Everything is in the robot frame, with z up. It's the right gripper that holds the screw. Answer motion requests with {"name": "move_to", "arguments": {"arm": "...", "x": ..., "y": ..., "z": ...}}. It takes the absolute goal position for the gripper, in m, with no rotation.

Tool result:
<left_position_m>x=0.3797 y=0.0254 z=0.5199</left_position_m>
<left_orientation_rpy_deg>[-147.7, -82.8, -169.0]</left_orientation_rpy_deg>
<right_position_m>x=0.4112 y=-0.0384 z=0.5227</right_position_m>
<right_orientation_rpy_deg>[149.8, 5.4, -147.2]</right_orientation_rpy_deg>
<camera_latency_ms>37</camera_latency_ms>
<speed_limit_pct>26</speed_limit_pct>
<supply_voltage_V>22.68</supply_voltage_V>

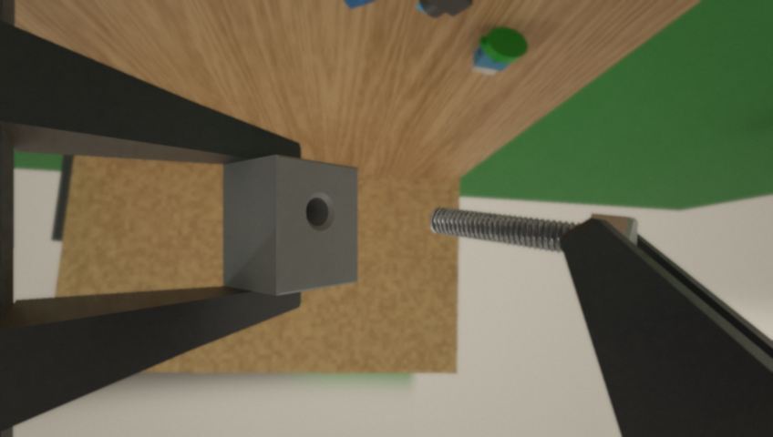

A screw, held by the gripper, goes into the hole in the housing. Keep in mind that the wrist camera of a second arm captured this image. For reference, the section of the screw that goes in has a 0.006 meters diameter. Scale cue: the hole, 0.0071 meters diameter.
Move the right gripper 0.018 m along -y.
{"name": "move_to", "arguments": {"arm": "right", "x": 0.4112, "y": -0.0564, "z": 0.5227}}
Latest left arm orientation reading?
[-147.7, -82.8, -169.0]
